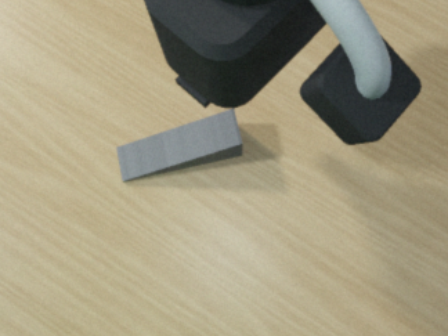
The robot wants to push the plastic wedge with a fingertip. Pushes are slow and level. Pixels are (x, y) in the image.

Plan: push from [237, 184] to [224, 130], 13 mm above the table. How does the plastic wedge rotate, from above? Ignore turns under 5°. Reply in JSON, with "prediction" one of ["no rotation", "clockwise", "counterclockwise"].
{"prediction": "counterclockwise"}

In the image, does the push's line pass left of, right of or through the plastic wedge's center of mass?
Right of it

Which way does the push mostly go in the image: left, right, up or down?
up
